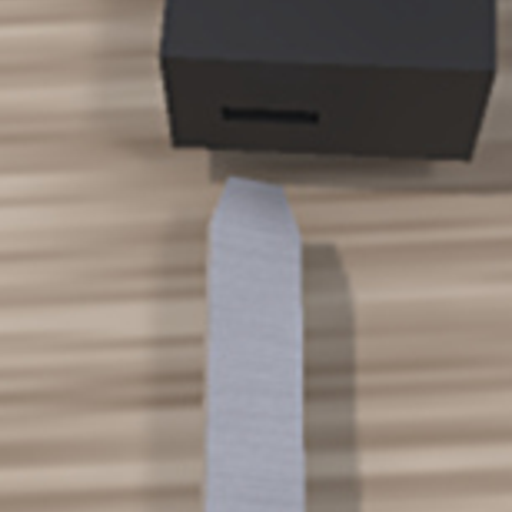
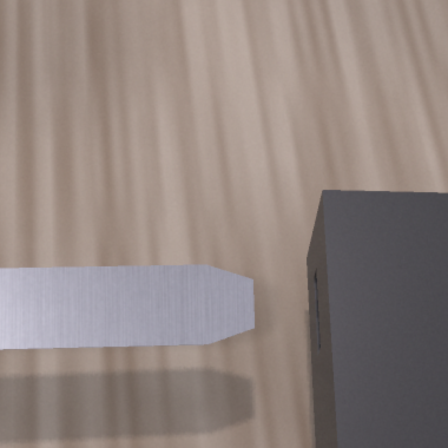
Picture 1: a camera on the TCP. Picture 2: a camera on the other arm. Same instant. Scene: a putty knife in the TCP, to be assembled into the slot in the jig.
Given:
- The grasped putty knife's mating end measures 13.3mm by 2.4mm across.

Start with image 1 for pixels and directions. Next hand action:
Tilt the putty knife's rear end 3° left, pivoting on its tip. Roll it 21° counterclockwise, as seen from its rear end. Move the putty knife 1.7 mm right and 1.4 mm to the near side. Then slide it straight in.
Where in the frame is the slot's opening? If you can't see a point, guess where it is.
(270, 116)
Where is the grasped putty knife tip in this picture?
(254, 183)
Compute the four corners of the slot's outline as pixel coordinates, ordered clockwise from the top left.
(221, 107), (320, 111), (319, 124), (222, 120)
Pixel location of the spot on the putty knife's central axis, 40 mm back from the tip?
(253, 447)
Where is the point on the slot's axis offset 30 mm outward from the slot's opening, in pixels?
(258, 303)
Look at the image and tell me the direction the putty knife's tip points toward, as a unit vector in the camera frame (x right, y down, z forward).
[0.00, -0.91, 0.40]
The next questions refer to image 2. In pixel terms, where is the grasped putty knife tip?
(253, 303)
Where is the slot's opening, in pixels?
(317, 311)
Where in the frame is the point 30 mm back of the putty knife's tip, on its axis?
(75, 307)
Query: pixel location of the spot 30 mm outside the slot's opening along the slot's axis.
(137, 307)
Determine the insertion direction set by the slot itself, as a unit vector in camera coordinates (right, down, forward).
[1.00, 0.02, 0.02]
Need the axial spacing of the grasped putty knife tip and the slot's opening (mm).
10.5 mm
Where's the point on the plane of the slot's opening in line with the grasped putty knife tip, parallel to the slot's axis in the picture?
(315, 305)
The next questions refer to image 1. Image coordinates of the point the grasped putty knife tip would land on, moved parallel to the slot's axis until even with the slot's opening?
(259, 120)
